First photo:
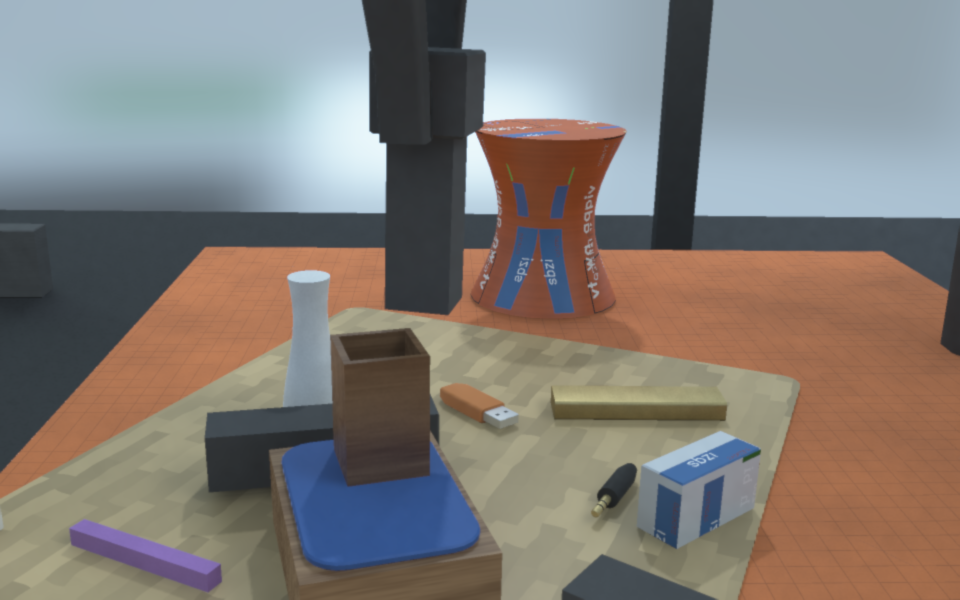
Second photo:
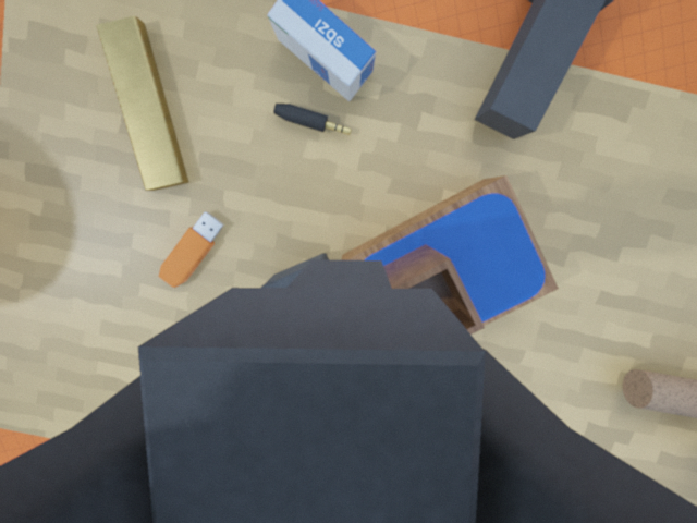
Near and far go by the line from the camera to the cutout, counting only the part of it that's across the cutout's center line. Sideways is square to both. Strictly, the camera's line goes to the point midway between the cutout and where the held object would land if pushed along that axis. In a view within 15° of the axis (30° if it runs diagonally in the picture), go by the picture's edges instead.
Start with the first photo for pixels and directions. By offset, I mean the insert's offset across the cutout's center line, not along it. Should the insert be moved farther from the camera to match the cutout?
No
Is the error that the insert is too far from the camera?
Yes
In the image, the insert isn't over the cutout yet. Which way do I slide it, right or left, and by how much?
Left, 17 mm
